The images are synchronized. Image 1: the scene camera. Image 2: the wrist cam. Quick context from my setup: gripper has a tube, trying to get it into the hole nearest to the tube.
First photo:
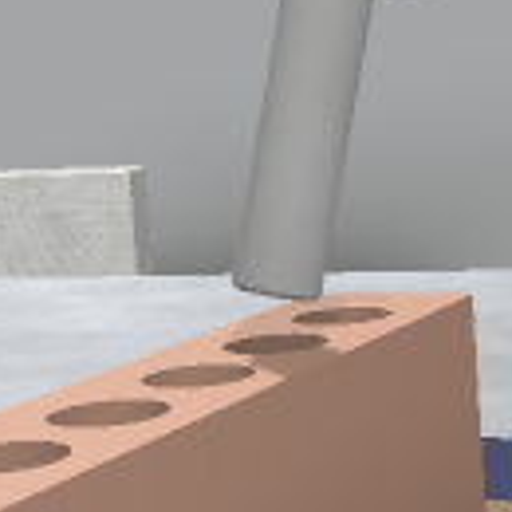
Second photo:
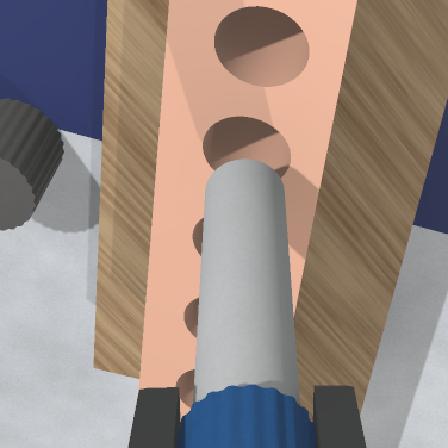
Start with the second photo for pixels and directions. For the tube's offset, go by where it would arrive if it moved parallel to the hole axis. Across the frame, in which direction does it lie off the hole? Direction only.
right
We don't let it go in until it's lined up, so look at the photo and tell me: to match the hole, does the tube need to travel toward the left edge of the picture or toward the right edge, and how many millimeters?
Toward the left edge, 1.9 mm
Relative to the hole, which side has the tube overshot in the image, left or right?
Right
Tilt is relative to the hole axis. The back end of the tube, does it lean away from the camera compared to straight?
No
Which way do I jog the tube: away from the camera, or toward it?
toward
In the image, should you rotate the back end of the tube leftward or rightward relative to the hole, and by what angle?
Leftward, 9°
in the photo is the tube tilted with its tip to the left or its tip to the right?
left
